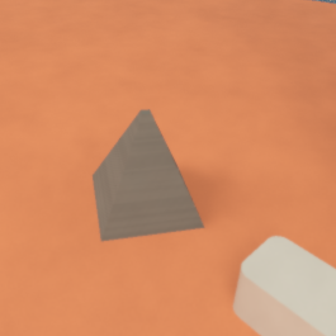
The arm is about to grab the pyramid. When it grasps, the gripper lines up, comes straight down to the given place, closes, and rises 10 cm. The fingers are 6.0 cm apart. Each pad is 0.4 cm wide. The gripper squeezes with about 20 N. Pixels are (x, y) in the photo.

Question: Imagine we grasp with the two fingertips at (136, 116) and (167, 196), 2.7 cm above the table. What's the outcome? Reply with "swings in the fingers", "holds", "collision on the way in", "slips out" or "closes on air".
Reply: holds
